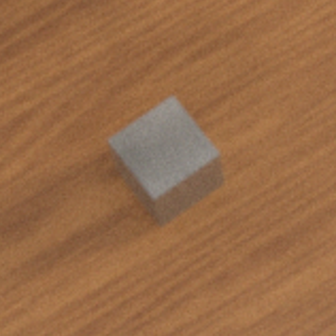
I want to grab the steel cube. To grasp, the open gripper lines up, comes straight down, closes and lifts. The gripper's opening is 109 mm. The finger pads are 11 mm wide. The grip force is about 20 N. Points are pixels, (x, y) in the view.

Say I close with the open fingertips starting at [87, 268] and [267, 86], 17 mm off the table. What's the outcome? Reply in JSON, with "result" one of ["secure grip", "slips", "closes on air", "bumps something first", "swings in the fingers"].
{"result": "secure grip"}
